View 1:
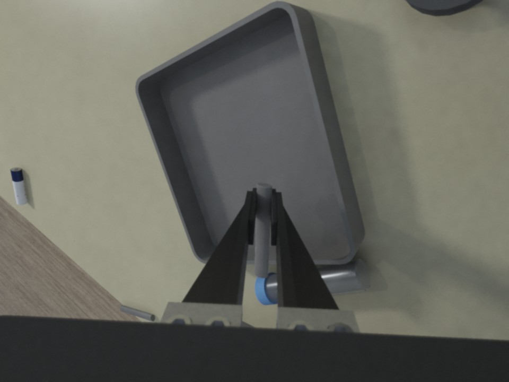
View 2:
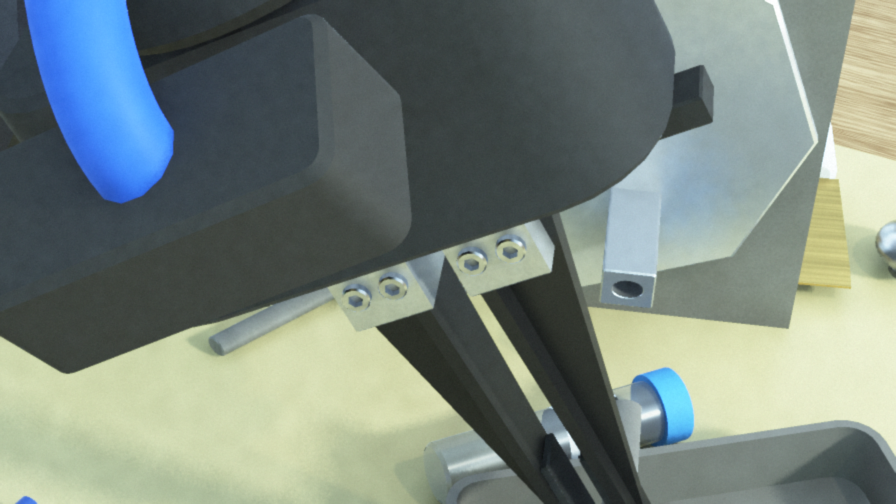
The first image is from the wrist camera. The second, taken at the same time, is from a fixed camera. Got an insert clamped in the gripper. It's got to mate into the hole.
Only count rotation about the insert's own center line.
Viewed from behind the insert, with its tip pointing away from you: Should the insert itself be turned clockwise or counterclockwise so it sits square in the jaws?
Counterclockwise
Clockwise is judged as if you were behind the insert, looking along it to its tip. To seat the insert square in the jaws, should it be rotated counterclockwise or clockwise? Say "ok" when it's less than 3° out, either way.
Counterclockwise
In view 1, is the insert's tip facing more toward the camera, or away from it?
Away
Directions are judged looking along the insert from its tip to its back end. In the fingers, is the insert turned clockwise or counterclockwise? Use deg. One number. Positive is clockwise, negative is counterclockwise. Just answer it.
-29
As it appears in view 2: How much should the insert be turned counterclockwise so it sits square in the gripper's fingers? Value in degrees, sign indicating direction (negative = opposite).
29
